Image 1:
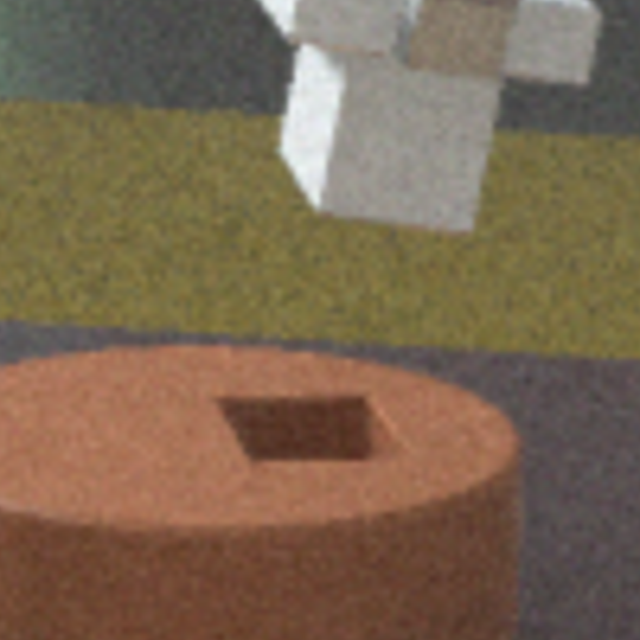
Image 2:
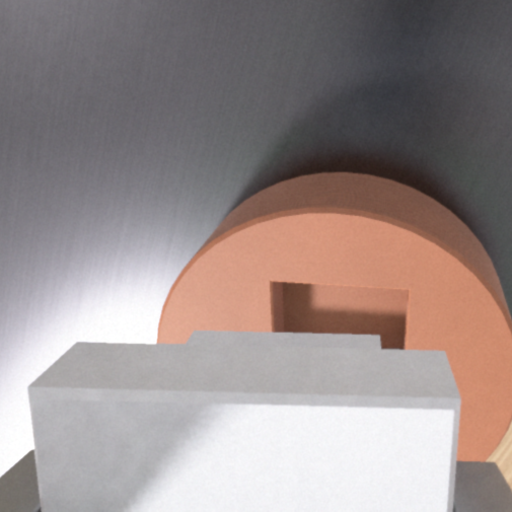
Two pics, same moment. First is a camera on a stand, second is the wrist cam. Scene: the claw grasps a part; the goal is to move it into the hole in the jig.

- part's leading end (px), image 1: (371, 195)
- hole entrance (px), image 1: (313, 426)
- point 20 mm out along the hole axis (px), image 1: (315, 316)
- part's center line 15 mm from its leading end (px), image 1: (387, 116)
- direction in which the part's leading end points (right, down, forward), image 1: [-0.19, 0.98, 0.10]
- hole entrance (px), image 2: (339, 329)
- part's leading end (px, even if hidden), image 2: (287, 391)
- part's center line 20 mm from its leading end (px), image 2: (274, 452)
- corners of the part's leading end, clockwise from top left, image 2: (201, 333), (373, 337), (369, 446), (206, 442)
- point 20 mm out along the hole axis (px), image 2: (330, 374)
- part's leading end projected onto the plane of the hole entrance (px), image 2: (316, 295)
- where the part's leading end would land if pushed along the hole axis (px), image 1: (365, 414)
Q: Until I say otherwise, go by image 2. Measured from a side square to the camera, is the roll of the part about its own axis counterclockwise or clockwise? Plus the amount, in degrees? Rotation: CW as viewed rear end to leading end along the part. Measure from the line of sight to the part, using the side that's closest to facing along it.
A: 11° counterclockwise
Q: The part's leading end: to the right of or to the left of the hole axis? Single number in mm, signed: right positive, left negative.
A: -9
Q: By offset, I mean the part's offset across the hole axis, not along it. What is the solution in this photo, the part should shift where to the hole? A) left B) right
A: B
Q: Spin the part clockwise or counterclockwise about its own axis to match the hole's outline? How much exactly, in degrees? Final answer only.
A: 0°
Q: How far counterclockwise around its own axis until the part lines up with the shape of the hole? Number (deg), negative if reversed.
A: 0
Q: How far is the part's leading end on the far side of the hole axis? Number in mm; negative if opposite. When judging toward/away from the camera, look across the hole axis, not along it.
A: -9
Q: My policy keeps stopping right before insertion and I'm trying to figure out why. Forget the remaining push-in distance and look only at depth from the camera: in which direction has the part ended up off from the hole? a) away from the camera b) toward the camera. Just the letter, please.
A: b
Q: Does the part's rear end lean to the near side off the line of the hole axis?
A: yes
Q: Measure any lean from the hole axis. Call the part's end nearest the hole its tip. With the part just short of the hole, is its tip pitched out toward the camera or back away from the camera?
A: Back away from the camera
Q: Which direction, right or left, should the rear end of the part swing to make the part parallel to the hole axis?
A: left
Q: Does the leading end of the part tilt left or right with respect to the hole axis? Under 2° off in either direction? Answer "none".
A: left
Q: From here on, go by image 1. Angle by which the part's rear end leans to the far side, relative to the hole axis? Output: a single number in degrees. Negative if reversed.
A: -3
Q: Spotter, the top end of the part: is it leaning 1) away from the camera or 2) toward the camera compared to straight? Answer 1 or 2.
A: 2
